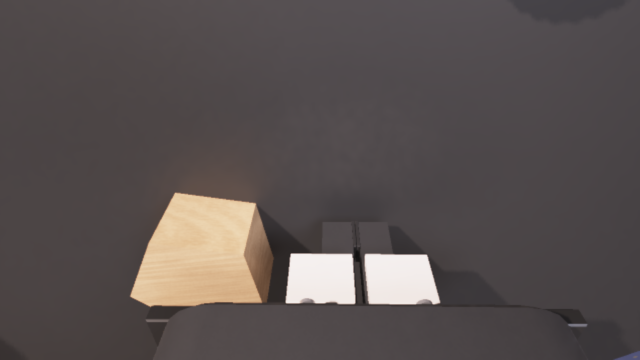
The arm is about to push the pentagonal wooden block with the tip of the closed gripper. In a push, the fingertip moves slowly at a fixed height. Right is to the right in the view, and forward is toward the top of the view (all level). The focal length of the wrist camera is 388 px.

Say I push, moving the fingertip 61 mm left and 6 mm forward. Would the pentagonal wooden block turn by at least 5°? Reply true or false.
true
